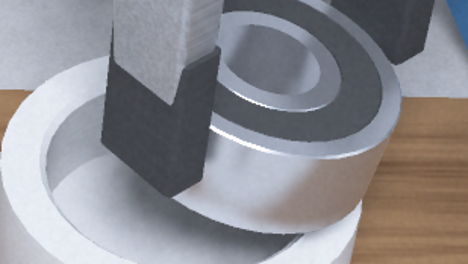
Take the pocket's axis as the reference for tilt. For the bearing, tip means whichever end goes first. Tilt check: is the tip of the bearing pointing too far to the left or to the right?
left
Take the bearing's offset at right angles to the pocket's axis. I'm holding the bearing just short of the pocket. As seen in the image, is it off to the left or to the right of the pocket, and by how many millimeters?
To the right, 7.8 mm
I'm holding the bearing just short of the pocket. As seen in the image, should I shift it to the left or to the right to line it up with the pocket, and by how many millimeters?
To the left, 7.8 mm
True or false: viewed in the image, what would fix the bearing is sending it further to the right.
False
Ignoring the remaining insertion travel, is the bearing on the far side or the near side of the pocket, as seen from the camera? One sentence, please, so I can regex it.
It is on the far side.
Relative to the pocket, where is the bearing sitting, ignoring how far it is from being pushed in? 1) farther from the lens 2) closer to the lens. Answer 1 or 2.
1
